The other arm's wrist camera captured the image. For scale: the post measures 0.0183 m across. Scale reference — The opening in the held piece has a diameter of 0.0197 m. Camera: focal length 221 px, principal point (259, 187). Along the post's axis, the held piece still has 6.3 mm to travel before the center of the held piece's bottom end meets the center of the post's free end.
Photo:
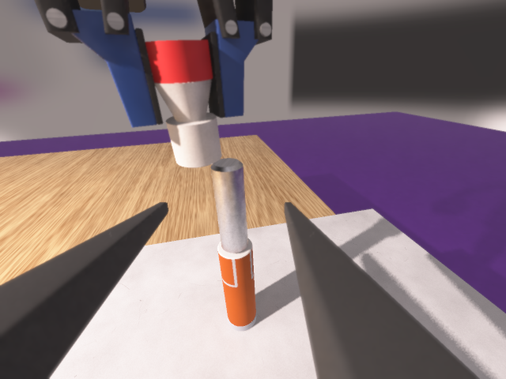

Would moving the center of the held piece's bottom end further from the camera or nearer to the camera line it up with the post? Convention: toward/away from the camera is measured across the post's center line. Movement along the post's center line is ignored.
further

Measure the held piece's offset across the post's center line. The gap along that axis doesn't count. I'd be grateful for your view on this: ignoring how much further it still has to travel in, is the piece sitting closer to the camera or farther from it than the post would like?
closer

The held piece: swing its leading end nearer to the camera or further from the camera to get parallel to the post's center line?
nearer

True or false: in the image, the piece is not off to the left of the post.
False

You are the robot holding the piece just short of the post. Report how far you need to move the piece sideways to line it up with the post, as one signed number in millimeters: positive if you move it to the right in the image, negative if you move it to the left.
+13.9 mm
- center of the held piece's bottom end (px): (199, 157)
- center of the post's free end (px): (226, 162)
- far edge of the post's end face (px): (225, 158)
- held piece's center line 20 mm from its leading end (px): (191, 118)
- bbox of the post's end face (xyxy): [213, 158, 239, 167]
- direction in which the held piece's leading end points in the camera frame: [0.03, 0.84, 0.54]
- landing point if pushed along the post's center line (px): (201, 169)
